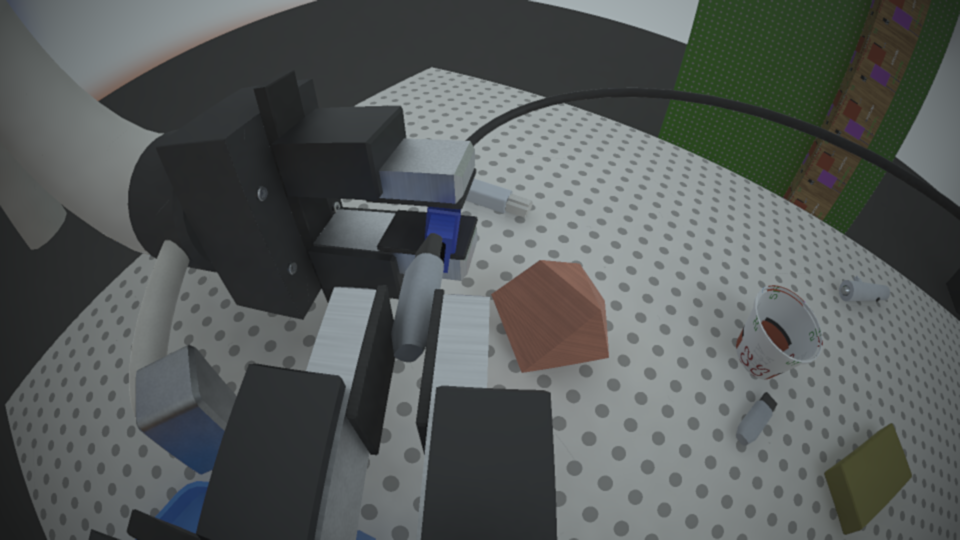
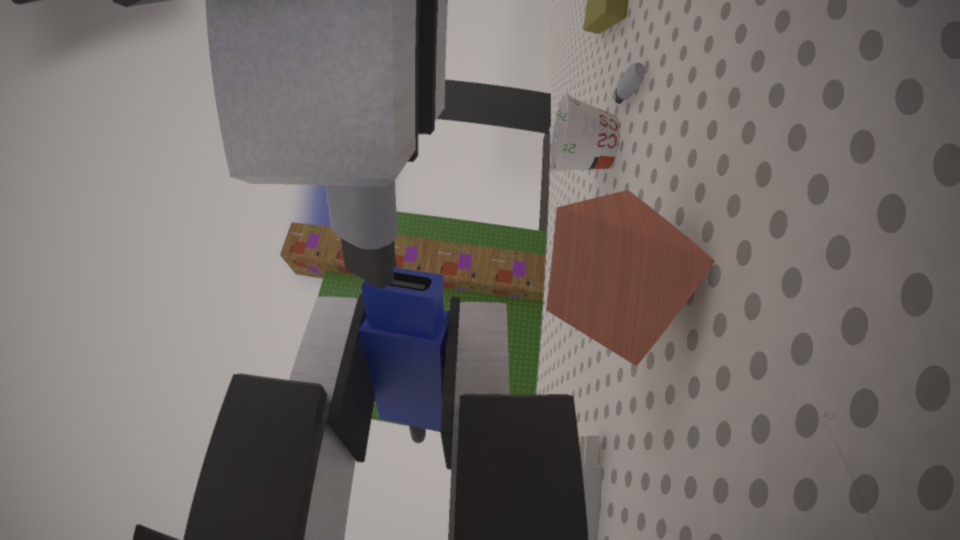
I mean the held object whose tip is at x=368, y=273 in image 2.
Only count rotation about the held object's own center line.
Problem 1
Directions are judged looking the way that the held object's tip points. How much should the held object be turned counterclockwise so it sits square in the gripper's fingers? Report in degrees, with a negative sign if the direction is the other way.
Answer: +30
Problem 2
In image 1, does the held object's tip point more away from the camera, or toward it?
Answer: away
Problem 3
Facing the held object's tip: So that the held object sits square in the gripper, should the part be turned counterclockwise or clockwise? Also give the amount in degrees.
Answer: 30° clockwise
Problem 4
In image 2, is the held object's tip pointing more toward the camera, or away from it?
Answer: away
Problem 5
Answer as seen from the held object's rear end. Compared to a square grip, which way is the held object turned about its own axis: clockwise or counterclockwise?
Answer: clockwise
